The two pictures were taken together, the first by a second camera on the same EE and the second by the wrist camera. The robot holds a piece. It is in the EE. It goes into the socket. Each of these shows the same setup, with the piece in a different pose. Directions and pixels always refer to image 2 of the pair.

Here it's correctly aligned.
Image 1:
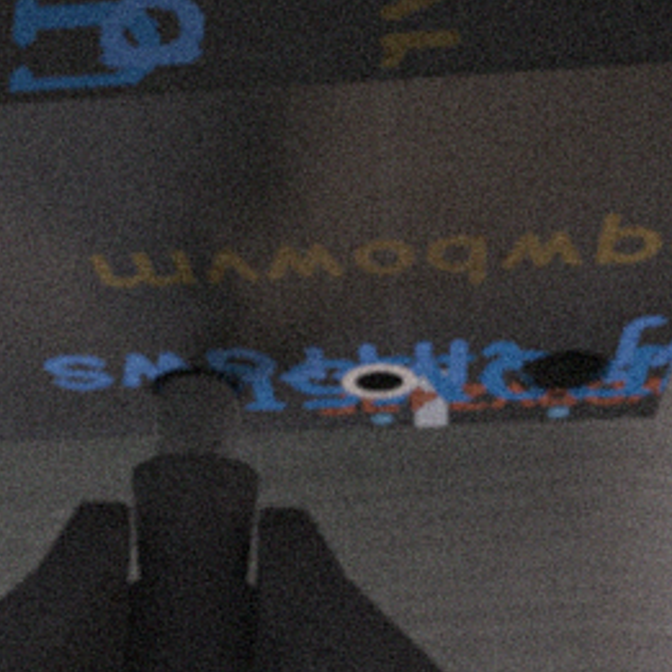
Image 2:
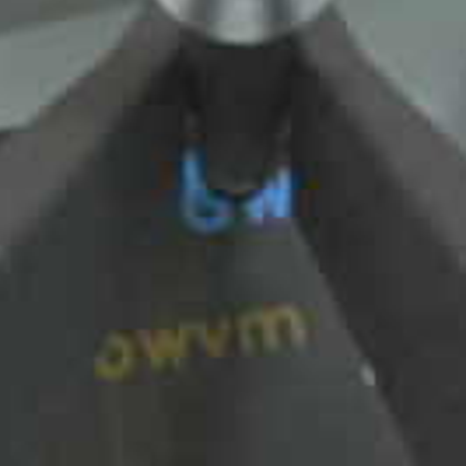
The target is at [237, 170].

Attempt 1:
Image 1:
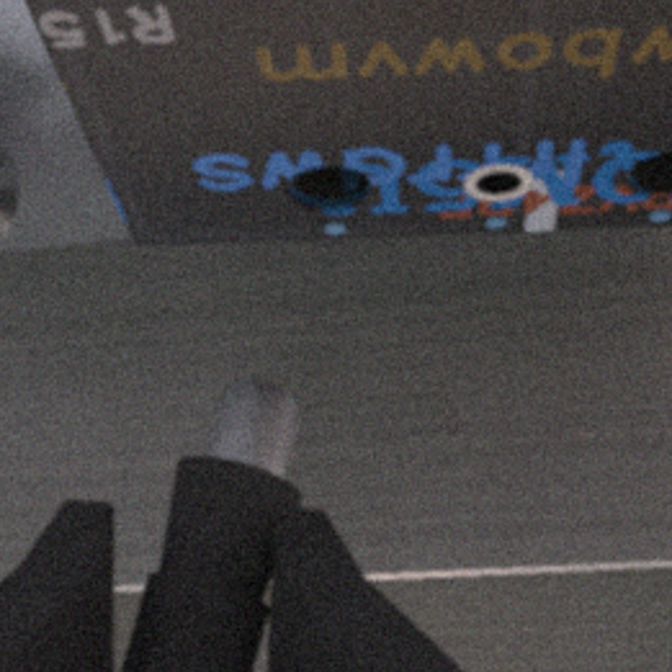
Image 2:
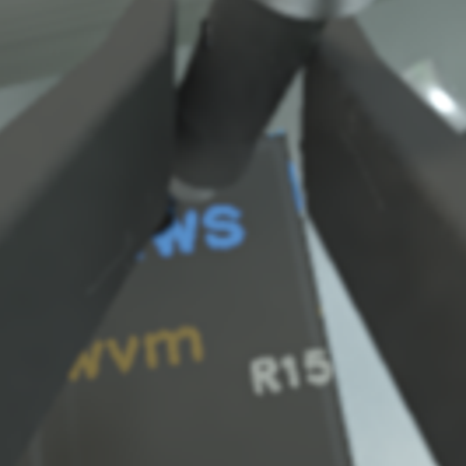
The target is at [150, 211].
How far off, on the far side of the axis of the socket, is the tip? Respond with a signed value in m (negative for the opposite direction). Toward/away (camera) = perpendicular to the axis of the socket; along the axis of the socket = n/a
-0.0078
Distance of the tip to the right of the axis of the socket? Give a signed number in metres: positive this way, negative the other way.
0.0055
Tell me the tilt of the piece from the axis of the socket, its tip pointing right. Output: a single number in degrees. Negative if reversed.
-14
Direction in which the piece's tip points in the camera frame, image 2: [-0.31, 0.51, 0.80]

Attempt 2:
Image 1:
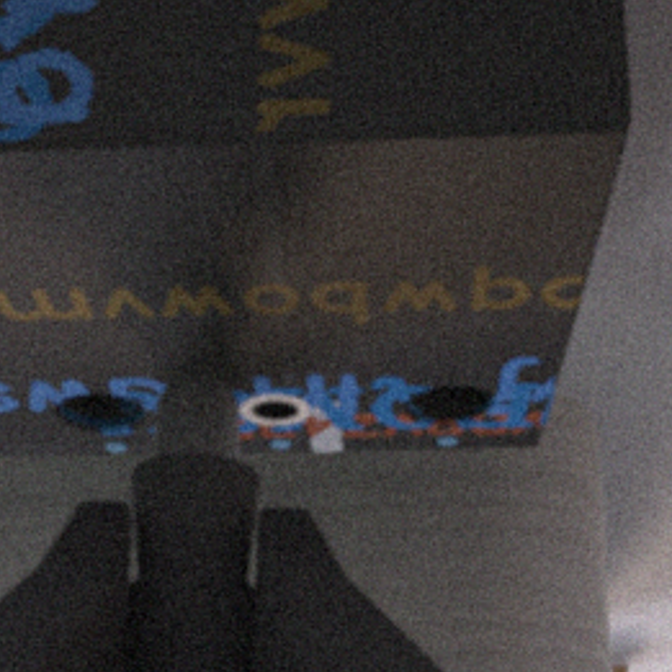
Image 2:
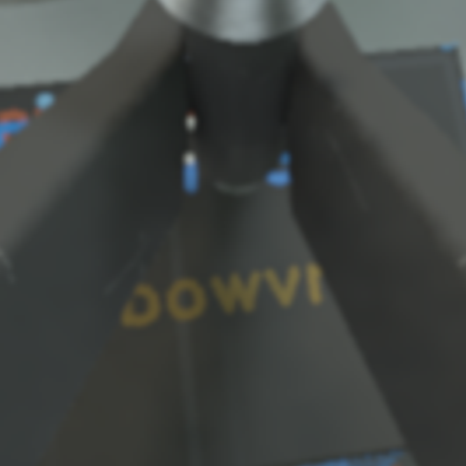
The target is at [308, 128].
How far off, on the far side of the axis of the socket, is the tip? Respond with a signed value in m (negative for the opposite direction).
-0.0071
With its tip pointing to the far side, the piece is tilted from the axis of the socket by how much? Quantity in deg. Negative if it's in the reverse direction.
0
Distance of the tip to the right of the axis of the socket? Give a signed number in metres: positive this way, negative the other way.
-0.0086
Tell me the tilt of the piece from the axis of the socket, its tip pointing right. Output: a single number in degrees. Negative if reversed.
0
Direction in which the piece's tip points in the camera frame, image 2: [-0.08, 0.45, 0.89]

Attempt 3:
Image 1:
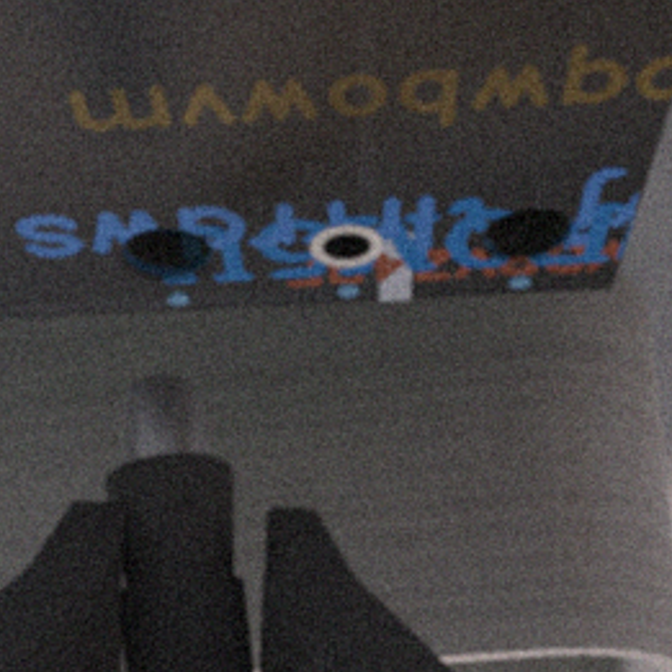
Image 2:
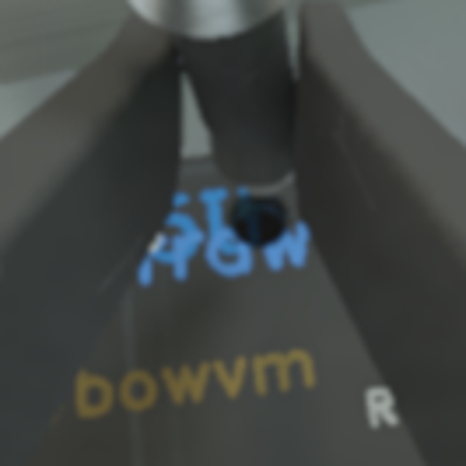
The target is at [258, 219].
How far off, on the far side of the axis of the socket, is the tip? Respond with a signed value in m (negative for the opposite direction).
0.0017
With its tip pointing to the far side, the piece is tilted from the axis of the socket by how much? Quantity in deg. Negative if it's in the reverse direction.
-2
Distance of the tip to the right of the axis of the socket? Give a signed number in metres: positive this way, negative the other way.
0.0008
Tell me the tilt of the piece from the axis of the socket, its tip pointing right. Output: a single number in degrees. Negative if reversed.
6
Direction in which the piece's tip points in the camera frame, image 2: [0.06, 0.46, 0.89]
